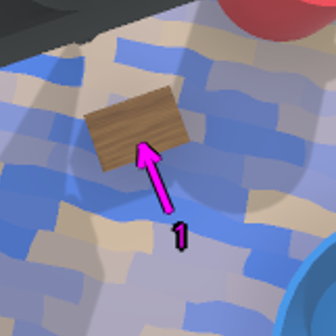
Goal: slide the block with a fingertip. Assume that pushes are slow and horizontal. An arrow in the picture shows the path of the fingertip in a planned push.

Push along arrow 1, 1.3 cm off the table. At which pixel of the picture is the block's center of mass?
[135, 129]

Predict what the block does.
It slides along with almost no turn.
